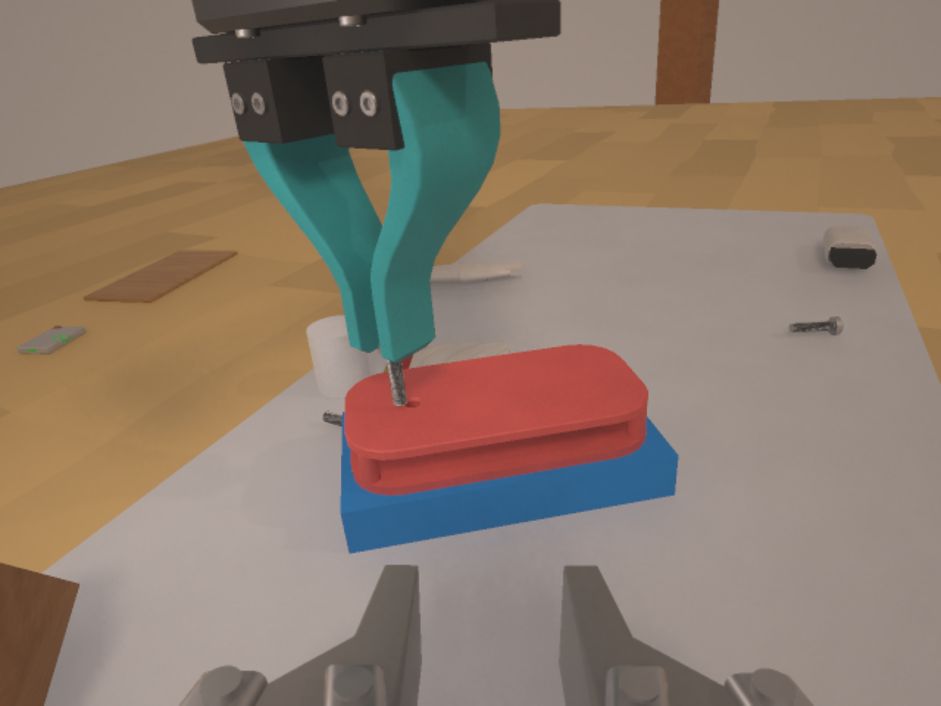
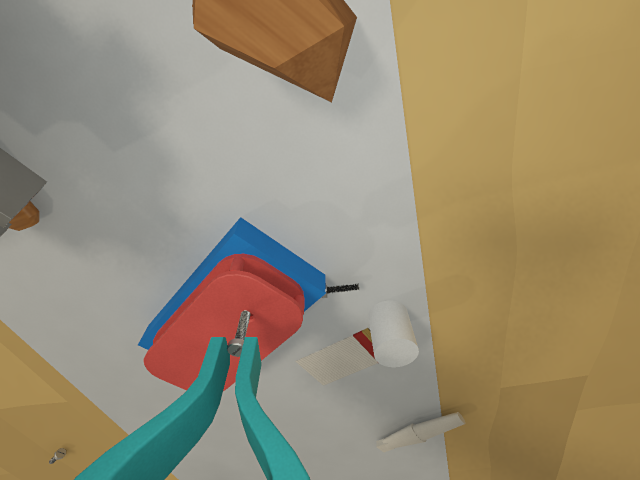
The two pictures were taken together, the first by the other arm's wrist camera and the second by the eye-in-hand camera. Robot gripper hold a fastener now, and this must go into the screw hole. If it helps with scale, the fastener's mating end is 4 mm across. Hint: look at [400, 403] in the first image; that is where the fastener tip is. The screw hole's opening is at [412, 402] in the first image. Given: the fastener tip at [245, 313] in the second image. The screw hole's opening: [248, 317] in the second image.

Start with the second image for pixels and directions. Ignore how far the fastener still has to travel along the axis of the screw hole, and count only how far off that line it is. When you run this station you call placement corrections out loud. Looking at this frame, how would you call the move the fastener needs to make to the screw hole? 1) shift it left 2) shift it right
2
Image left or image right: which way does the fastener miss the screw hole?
Image left
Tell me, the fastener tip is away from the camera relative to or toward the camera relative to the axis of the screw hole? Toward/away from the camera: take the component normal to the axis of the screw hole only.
Toward
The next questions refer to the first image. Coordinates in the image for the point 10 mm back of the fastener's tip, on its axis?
[395, 371]
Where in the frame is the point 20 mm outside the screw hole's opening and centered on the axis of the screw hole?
[404, 339]
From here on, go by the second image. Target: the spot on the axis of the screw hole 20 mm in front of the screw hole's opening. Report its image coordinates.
[239, 356]
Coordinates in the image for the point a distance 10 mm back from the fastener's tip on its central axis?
[241, 332]
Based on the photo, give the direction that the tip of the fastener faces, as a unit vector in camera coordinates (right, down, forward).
[0.00, -0.55, 0.83]
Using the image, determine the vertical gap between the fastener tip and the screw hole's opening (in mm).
2.3
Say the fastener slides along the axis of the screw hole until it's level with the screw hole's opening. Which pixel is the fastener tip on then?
[246, 309]
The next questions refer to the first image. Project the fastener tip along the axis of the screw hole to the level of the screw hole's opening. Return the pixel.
[401, 410]
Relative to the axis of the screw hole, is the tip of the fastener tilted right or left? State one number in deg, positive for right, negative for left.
0
